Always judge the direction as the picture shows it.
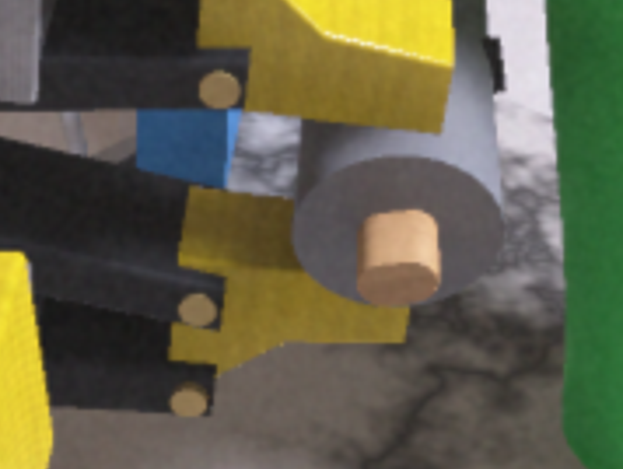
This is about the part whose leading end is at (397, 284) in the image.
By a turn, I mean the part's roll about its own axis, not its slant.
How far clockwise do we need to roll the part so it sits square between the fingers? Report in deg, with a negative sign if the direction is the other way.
16
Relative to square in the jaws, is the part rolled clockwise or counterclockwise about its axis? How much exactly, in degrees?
16 deg counterclockwise
